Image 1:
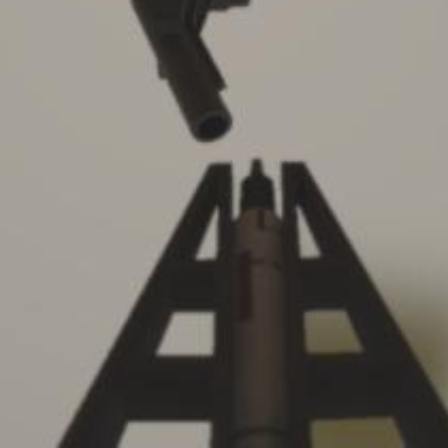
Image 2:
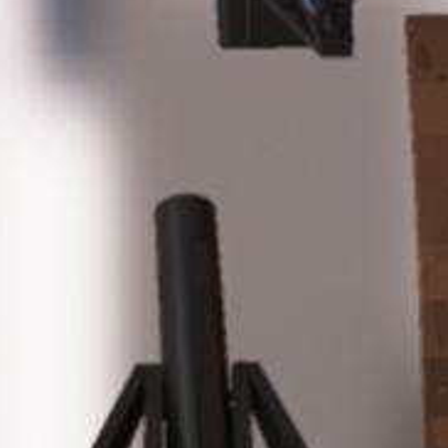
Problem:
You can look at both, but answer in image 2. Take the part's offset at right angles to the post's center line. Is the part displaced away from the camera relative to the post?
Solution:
Yes
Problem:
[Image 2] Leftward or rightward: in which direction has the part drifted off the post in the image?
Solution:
Leftward
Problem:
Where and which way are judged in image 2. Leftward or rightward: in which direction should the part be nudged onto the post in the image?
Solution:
Rightward
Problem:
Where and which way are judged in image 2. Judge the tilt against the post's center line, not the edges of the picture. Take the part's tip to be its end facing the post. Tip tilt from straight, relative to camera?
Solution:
20° toward the camera.
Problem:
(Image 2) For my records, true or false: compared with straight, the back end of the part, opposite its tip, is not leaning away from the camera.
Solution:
False
